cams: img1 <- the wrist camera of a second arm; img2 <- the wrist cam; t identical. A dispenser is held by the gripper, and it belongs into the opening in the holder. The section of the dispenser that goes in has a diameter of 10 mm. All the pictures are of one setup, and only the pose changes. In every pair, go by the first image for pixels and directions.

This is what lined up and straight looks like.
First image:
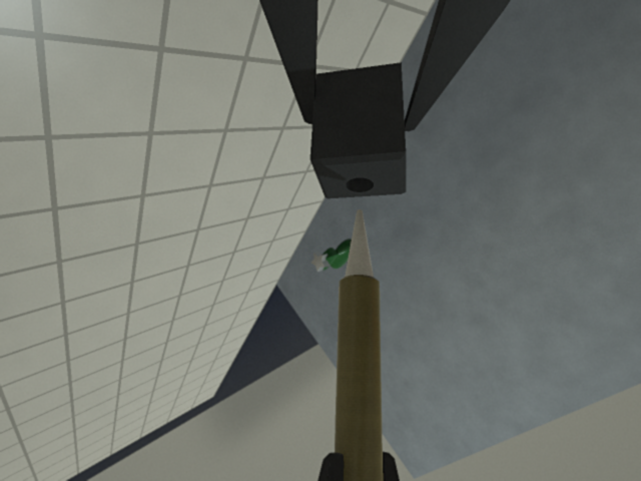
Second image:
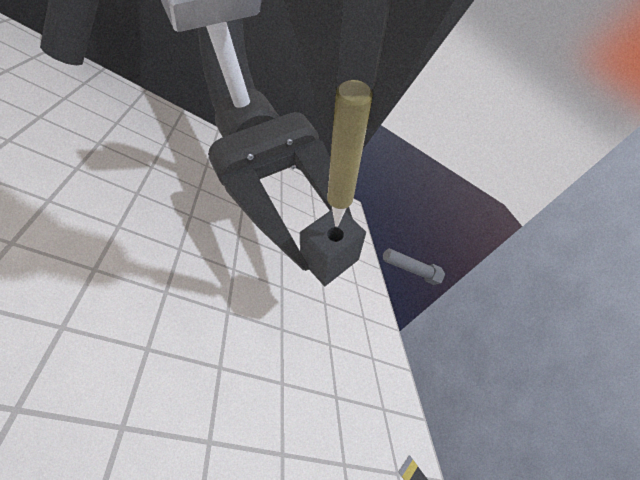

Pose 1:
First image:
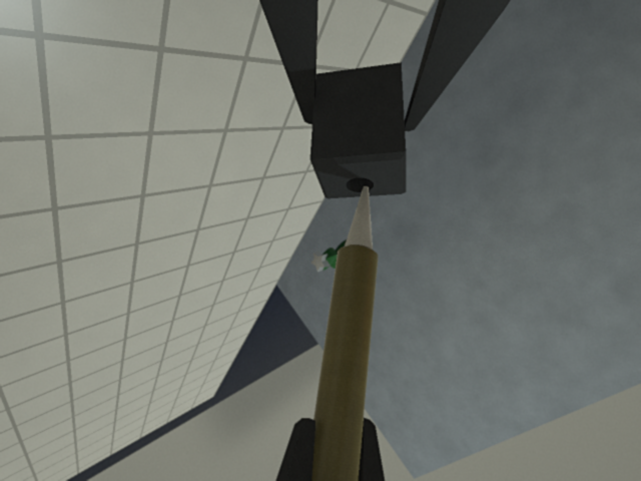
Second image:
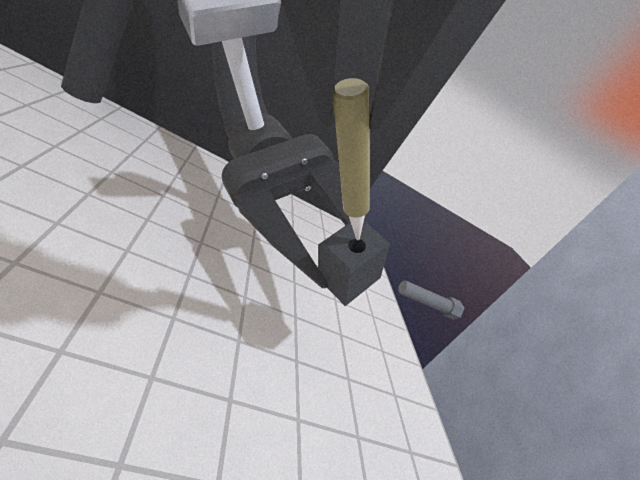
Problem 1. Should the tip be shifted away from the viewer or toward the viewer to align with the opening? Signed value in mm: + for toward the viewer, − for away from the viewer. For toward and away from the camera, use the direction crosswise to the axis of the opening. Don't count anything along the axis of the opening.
-2.4
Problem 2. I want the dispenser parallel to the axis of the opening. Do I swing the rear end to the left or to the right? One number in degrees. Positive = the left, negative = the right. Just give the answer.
-6
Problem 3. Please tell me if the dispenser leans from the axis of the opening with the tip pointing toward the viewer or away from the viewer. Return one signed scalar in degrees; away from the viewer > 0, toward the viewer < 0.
4
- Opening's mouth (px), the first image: x=359, y=185
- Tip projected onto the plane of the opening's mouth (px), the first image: x=365, y=181
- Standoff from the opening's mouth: 2.6 mm

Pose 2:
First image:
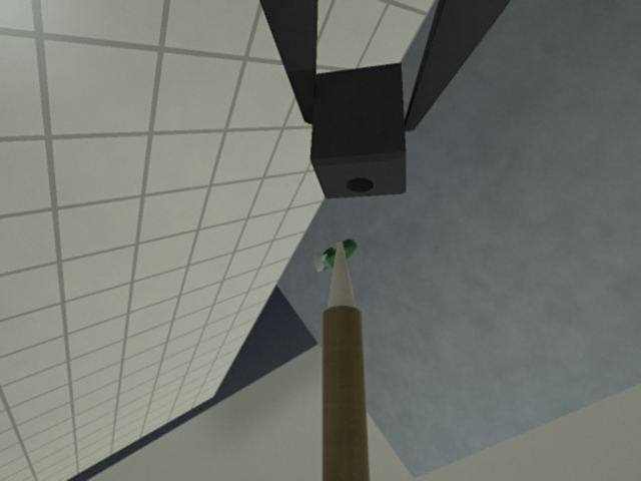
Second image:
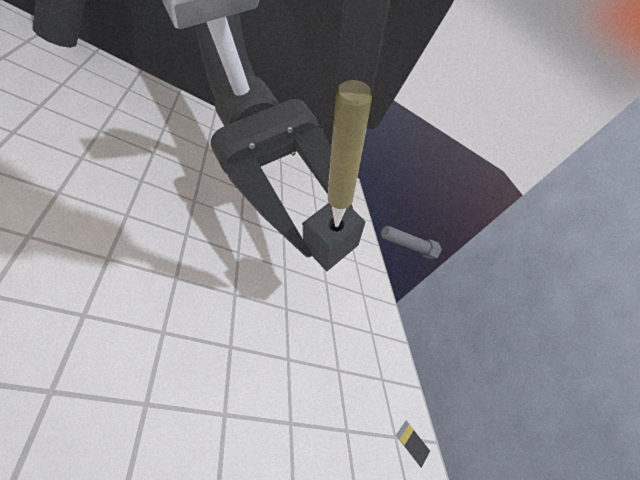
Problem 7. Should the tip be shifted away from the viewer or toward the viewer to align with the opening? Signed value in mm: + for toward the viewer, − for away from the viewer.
8.1
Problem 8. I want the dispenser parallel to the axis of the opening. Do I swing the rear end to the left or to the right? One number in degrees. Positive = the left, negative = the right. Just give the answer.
3
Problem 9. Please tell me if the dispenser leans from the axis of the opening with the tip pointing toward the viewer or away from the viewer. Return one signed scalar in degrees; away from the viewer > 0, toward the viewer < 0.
4
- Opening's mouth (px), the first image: x=359, y=185
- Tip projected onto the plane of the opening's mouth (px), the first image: x=341, y=195
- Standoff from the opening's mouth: 20.1 mm

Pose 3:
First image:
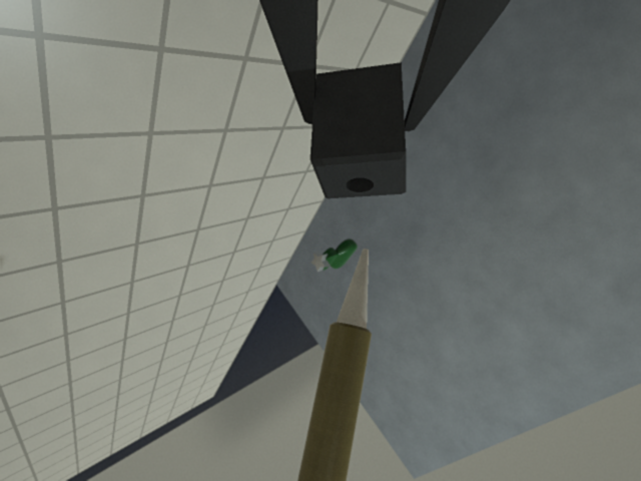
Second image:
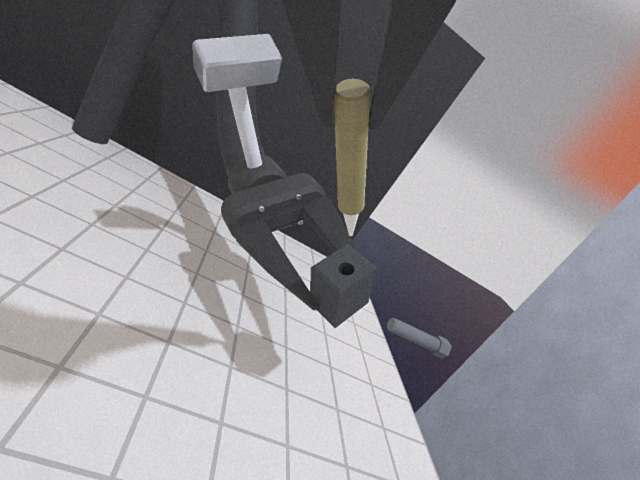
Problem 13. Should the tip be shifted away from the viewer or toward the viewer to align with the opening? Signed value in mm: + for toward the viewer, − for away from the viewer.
-2.6
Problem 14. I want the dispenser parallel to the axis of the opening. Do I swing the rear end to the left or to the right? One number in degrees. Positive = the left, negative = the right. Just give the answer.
-10
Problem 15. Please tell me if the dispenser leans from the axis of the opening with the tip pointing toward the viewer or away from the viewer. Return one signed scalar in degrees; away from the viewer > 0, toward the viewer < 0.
-4
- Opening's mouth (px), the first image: x=359, y=185
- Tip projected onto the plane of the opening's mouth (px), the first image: x=365, y=181
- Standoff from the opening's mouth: 26.9 mm

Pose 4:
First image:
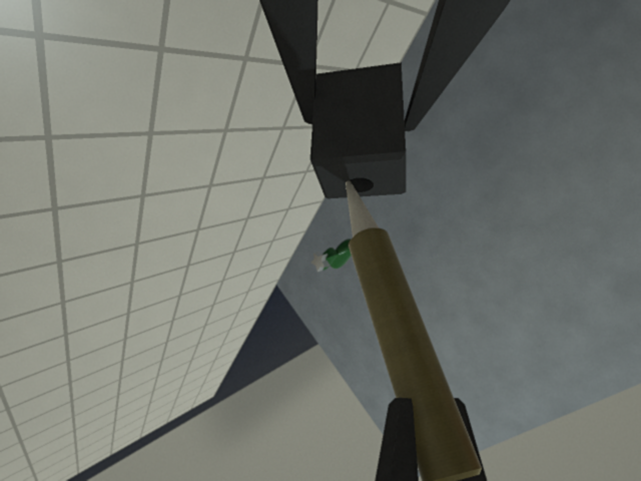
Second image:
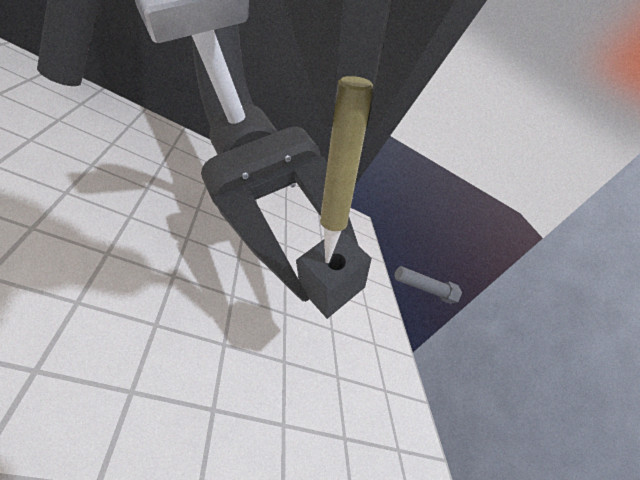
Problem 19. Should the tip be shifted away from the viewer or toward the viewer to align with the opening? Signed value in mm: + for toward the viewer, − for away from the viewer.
-2.5
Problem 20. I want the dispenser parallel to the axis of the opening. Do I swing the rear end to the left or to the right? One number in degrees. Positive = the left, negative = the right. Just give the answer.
15
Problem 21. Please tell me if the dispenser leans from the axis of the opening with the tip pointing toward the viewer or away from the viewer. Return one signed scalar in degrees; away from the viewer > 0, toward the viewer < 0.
12
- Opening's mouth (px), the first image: x=359, y=185
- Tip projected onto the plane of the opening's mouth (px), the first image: x=348, y=181
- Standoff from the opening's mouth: 0.5 mm

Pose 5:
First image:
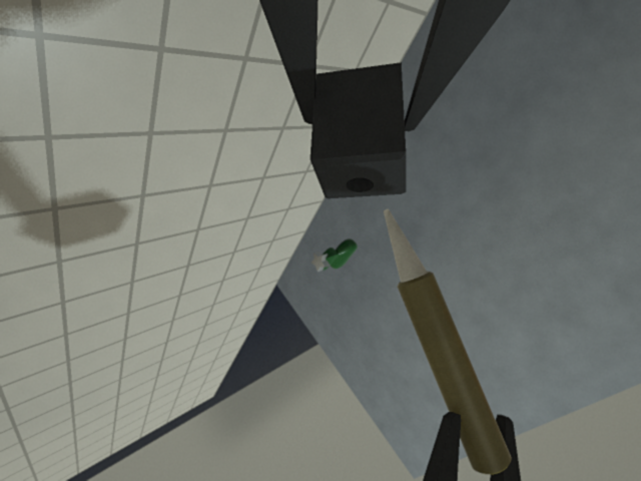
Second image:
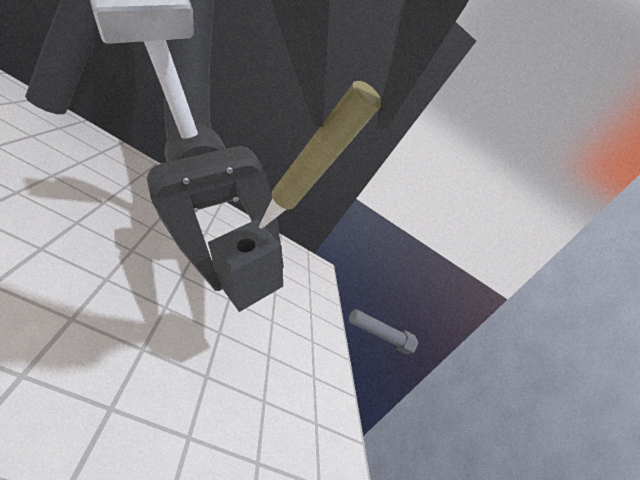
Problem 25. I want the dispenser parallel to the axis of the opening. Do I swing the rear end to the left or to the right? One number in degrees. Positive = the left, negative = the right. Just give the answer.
22
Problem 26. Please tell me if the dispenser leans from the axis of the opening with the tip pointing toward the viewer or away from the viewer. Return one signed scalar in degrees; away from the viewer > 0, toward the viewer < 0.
-21
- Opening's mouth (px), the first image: x=359, y=185
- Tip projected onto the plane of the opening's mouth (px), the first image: x=385, y=185
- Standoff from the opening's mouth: 10.2 mm
